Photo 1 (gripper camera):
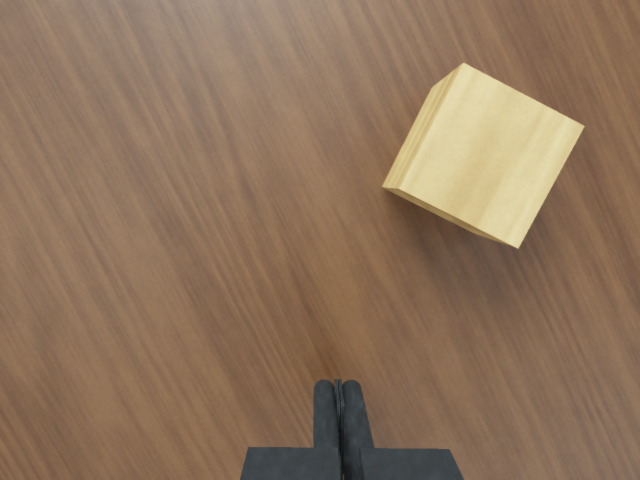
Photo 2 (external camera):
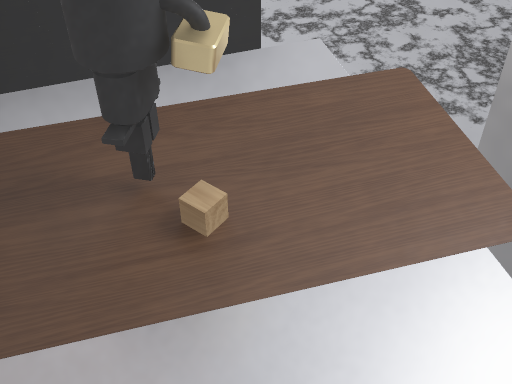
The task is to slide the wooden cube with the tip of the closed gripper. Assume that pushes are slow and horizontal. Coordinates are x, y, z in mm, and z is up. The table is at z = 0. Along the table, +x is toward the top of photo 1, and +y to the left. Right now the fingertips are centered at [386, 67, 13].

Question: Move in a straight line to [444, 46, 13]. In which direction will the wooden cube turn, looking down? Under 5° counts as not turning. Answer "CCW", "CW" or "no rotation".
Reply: CW

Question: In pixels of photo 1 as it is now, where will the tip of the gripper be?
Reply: [429, 178]

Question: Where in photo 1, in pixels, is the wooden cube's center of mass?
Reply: [470, 160]

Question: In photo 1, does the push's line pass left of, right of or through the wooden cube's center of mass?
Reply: Left of it

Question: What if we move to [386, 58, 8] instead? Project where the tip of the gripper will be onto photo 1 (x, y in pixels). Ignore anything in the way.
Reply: [373, 404]
